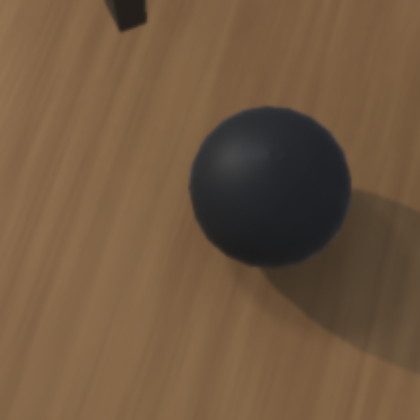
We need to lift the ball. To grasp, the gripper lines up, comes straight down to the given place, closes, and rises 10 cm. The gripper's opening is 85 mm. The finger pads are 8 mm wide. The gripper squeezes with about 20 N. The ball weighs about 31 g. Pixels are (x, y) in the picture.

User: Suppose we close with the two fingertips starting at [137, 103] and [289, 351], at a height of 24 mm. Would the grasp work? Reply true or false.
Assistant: false
